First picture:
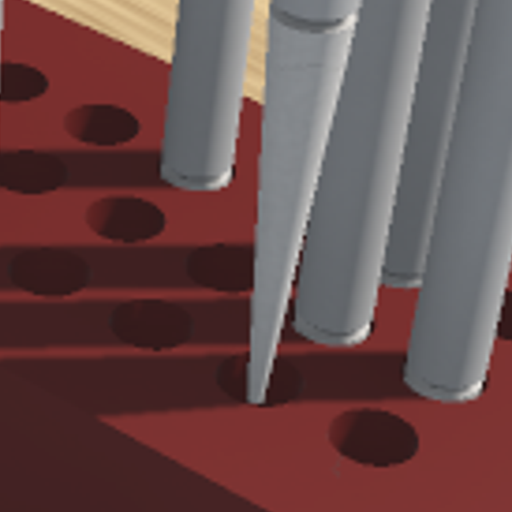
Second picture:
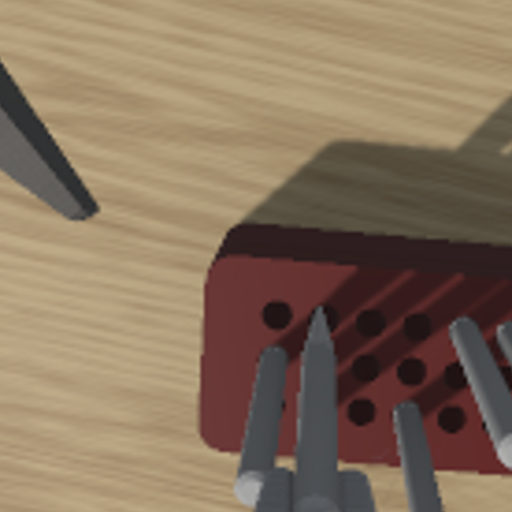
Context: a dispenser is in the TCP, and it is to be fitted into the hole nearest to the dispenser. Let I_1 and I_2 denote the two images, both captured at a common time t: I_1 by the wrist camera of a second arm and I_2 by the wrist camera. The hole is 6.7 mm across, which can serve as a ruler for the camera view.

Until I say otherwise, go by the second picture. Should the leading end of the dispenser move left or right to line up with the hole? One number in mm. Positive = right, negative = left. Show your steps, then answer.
Tip at (319, 308), hole at (324, 319)
Gap along the axis ≈ 0.2 mm
Pushed straight in, it lands at (319, 308)
Its miss has a component of 4.7 px left
Scale that way ≈ 4.68 px/mm
Offset = 4.7 / 4.68 = 1.0 mm
So: 1.0
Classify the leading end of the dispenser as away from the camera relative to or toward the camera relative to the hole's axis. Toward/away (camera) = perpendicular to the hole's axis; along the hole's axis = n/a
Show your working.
The second picture: tip at (319, 308), hole at (324, 319)
The first picture: tip at (255, 398), hole at (259, 378)
Let g be the gap along the axis, d the offset away from the second picture's camera, and s the offset to the right in the second picture
s ≈ -1.0 mm
In the second picture it looks -2.3 mm out along the axis: 0.27 g + 0.96 d + 0.01 s = -2.3
In the first picture it looks -1.5 mm out along the axis: 0.79 g + 0.56 d + 0.26 s = -1.5
Solving: g = 0.2 mm, d = -2.4 mm
So: toward
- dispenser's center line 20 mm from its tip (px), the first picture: (288, 174)
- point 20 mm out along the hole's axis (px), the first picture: (293, 156)
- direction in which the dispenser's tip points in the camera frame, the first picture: [-0.03, 0.78, 0.62]
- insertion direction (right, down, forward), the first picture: [-0.03, 0.78, 0.62]
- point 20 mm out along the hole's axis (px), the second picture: (323, 347)
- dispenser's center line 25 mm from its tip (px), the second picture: (318, 342)
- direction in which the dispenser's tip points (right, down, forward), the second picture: [0.00, -0.33, 0.95]
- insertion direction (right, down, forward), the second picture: [0.00, -0.32, 0.95]
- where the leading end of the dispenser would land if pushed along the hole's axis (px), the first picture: (255, 400)
